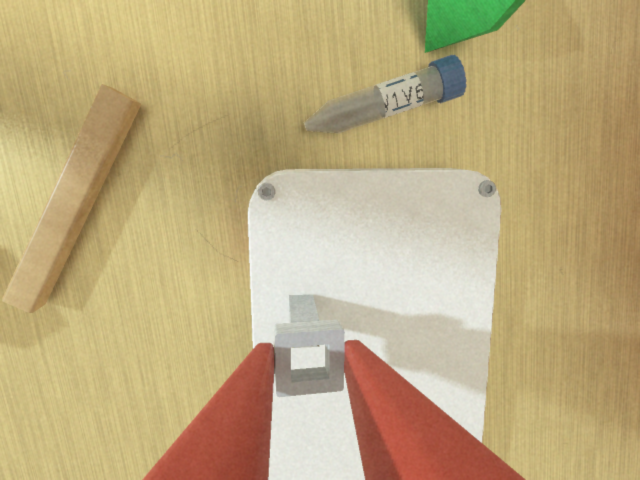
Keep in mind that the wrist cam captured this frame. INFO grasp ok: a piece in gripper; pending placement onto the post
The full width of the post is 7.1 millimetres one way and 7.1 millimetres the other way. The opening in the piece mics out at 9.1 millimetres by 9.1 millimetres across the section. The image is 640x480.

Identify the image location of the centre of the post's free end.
(305, 335)
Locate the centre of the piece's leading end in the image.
(306, 351)
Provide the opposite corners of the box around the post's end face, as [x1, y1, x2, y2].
[294, 324, 316, 346]
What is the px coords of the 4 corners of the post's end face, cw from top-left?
(294, 325), (316, 324), (316, 345), (294, 346)
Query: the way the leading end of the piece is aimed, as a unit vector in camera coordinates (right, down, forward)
[-0.17, -0.24, 0.96]
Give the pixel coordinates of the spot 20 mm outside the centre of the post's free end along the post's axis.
(311, 376)
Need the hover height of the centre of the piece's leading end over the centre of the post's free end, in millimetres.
2.8
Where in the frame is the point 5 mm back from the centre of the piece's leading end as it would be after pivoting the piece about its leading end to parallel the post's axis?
(308, 361)
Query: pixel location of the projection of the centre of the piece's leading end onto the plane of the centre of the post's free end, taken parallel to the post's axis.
(306, 346)
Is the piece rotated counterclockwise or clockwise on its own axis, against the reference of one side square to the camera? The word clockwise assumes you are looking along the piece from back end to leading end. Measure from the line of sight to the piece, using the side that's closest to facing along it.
Clockwise
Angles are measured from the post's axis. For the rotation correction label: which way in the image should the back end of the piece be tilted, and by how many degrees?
Left, 3.9°
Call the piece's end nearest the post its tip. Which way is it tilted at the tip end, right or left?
left
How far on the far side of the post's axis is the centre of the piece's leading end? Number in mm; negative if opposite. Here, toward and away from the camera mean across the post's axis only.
2.9
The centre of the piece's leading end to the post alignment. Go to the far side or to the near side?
Near side
